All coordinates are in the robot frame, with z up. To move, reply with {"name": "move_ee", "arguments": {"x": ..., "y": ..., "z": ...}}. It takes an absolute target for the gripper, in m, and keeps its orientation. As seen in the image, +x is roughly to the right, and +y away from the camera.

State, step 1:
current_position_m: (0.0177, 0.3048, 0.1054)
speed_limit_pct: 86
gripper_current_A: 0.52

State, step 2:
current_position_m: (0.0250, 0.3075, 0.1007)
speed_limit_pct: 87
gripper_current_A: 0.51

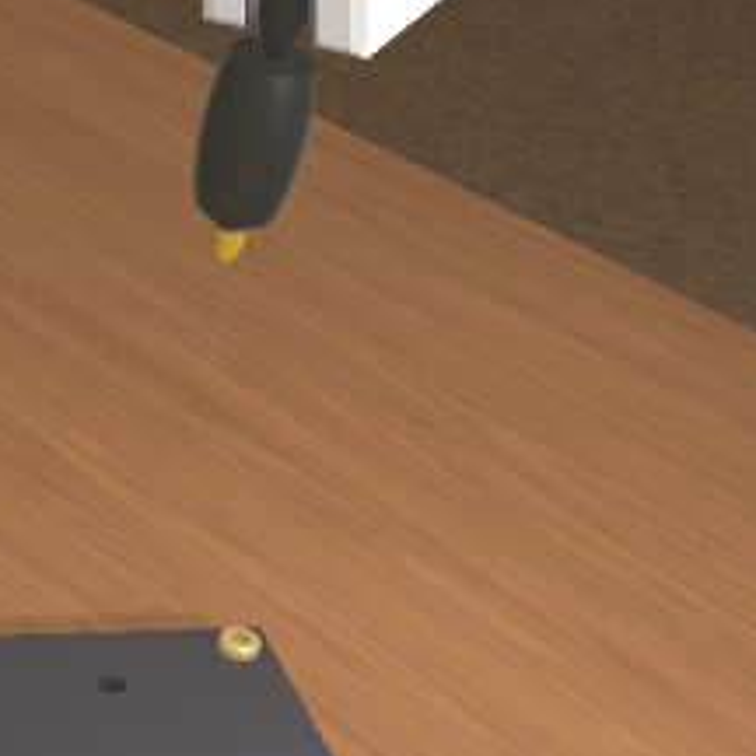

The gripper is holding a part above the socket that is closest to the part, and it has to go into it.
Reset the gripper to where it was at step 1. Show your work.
Now at (0.0250, 0.3075, 0.1007)
Move by (-0.0073, -0.0027, 0.0047)
x: 0.0250 - 0.0073 = 0.0177
y: 0.3075 - 0.0027 = 0.3048
z: 0.1007 + 0.0047 = 0.1054
So: {"name": "move_ee", "arguments": {"x": 0.0177, "y": 0.3048, "z": 0.1054}}
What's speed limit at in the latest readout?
87%
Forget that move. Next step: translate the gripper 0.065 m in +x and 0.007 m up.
{"name": "move_ee", "arguments": {"x": 0.0900, "y": 0.3075, "z": 0.1077}}
